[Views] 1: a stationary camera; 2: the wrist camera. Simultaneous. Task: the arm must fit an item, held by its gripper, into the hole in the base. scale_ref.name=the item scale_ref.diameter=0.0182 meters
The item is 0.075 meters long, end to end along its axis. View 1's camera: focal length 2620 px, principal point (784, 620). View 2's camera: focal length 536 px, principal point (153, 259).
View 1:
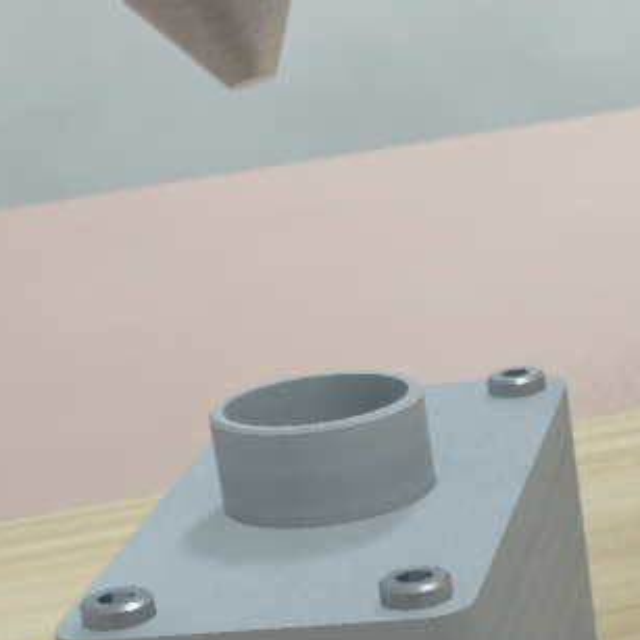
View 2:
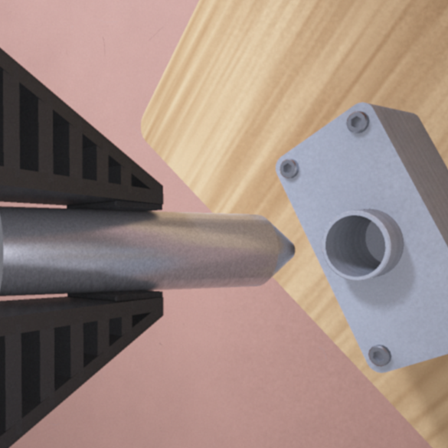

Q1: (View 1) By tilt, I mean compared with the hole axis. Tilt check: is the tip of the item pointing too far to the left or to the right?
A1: right
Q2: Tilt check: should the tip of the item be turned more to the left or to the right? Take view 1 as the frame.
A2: left
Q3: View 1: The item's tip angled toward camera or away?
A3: toward
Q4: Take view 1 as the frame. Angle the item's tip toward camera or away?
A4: away
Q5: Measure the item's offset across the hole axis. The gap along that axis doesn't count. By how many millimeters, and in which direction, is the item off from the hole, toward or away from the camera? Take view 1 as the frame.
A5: 3.4 mm away from the camera
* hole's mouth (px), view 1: (315, 399)
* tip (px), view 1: (252, 81)
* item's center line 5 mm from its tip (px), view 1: (234, 32)
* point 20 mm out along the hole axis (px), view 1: (285, 201)
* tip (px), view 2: (289, 250)
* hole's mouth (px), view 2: (354, 246)
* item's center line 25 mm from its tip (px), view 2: (207, 250)
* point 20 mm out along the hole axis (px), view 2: (321, 252)
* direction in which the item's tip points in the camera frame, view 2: [0.90, -0.01, 0.44]
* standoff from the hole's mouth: 31.3 mm
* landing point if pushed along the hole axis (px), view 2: (343, 240)
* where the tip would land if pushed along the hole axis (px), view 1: (301, 392)
